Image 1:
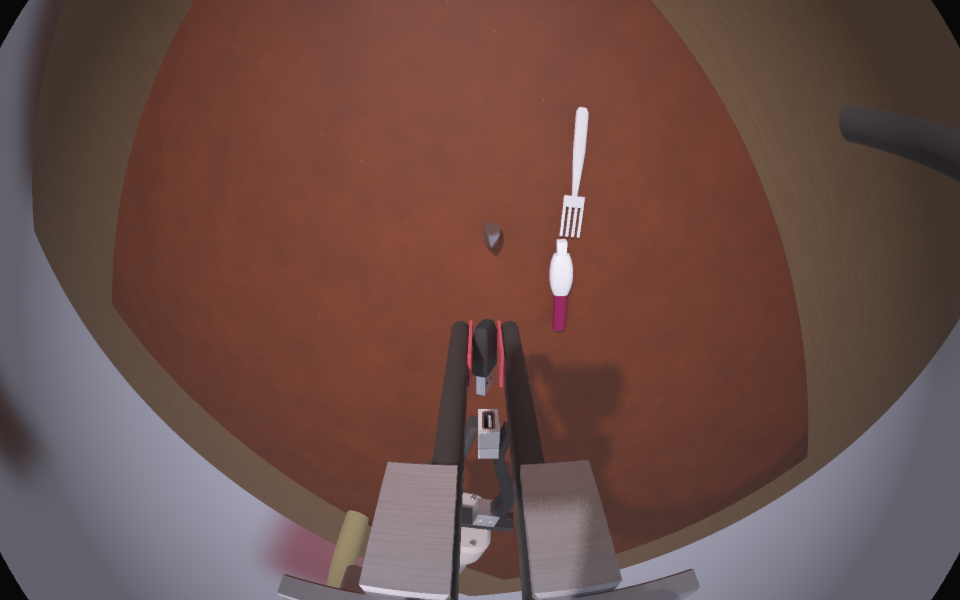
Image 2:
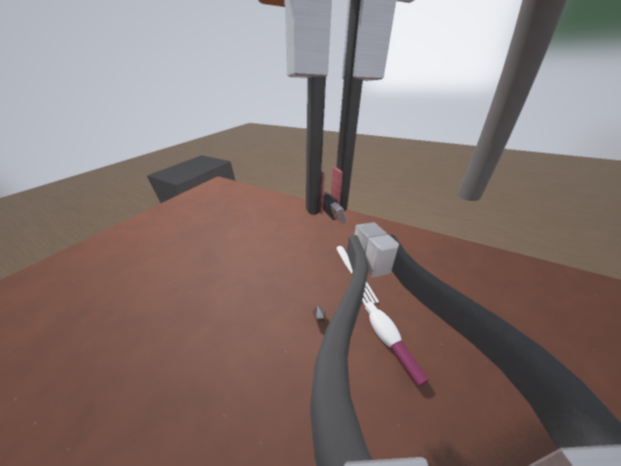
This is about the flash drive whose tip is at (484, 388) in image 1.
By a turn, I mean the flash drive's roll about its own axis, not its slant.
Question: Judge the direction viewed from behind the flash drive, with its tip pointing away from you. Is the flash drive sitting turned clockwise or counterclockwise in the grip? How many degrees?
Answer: clockwise, 22°
